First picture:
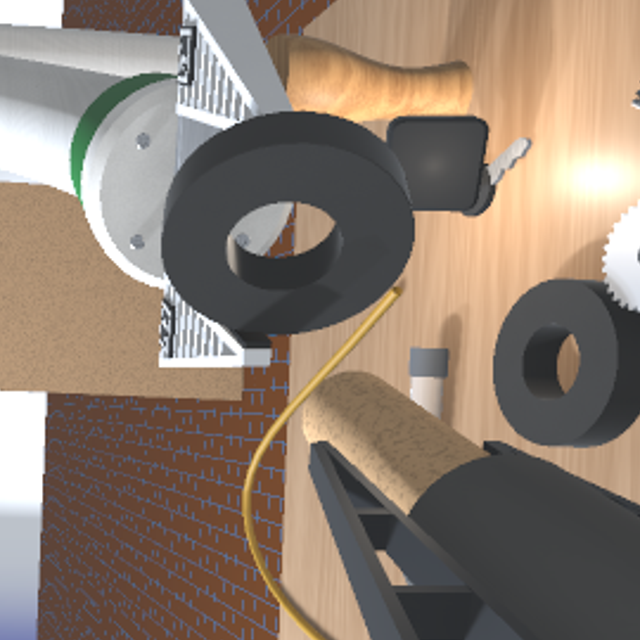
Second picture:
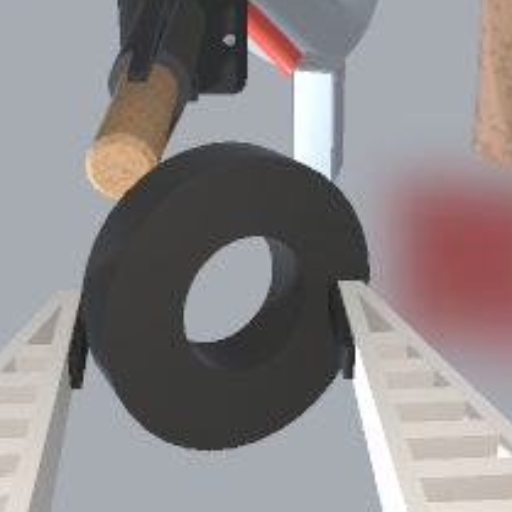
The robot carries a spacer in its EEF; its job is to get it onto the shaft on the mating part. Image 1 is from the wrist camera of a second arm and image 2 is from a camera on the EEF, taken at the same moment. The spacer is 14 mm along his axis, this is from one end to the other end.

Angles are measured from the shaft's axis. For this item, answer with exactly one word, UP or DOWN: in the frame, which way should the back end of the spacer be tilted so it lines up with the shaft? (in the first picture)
DOWN

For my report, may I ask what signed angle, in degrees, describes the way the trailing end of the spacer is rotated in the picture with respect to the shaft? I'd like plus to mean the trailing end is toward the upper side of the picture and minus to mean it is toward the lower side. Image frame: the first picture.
+29°

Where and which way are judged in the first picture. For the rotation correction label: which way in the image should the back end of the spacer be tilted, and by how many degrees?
Left, 10°

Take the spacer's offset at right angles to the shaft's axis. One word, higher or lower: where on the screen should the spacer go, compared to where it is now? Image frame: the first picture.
lower
